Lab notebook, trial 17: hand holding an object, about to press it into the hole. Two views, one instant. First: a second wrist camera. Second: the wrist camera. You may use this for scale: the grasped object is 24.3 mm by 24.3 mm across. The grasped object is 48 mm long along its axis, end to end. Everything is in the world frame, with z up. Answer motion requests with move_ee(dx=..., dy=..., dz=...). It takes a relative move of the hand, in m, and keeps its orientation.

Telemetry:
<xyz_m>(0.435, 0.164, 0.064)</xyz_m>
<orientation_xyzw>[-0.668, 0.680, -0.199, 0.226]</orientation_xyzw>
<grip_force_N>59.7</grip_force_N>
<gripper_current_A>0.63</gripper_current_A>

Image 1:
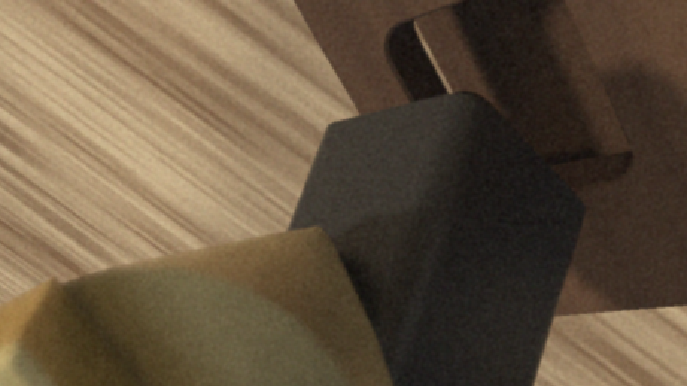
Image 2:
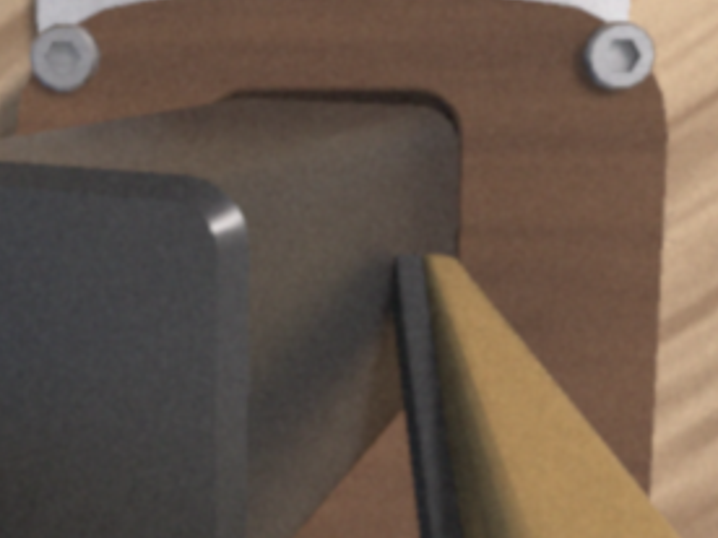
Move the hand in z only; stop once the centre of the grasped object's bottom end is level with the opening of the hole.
move_ee(dx=0.000, dy=0.000, dz=-0.011)
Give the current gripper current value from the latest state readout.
0.63 A
